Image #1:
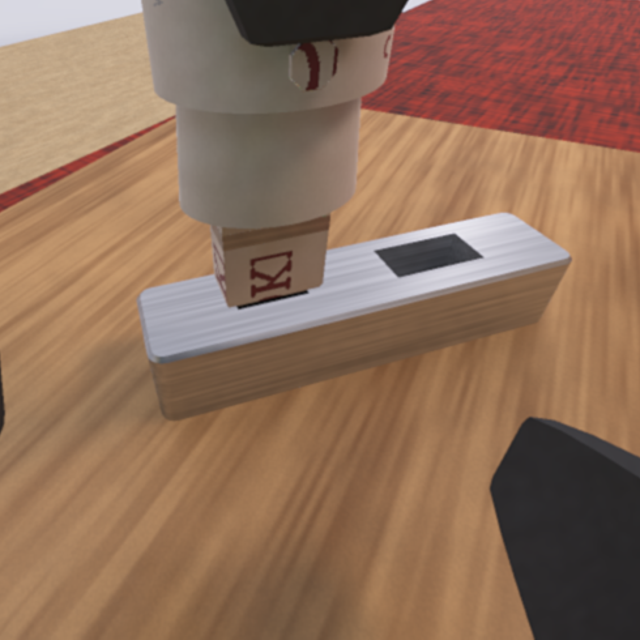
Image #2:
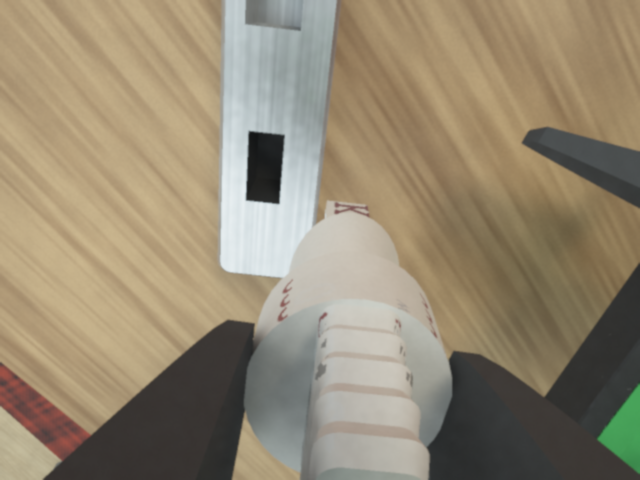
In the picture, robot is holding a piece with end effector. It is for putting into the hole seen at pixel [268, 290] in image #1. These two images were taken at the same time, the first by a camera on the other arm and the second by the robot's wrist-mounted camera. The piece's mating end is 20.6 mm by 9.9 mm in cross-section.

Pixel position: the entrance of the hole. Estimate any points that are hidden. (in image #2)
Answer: [264, 168]
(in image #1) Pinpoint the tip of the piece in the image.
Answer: [267, 283]
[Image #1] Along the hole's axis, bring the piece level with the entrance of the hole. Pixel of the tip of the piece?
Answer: [267, 356]
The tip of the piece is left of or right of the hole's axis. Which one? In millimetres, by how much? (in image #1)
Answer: left, 0.1 mm
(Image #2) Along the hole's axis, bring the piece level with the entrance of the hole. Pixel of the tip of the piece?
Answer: [340, 205]
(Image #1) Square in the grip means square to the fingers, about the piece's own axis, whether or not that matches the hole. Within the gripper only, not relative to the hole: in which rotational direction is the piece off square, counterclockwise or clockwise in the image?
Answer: Counterclockwise
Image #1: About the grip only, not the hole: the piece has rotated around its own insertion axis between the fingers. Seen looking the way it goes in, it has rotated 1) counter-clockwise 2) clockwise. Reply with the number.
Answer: 1
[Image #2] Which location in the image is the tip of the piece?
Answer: [341, 239]
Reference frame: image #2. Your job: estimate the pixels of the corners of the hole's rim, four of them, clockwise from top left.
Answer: [248, 130], [285, 134], [279, 204], [245, 200]
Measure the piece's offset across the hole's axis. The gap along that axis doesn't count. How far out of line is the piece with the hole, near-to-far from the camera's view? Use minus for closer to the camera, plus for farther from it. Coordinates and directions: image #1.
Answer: -24.6 mm
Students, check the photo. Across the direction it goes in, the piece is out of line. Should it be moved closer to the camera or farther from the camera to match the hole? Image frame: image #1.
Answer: Farther
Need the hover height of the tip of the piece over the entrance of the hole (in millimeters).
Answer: 23.2 mm
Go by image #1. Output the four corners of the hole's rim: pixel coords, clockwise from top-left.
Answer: [227, 287], [295, 272], [309, 293], [238, 310]
